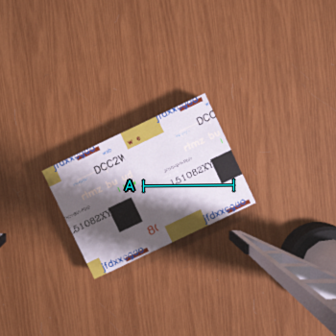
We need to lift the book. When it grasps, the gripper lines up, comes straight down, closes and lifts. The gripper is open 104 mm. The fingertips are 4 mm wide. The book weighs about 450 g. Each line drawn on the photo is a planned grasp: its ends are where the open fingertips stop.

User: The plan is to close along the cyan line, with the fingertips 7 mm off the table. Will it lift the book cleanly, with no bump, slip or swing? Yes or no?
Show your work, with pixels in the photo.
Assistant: Open fingertips: (143, 186) and (233, 185)
Way in: a finger hits the book at (239, 189).
Answer: No
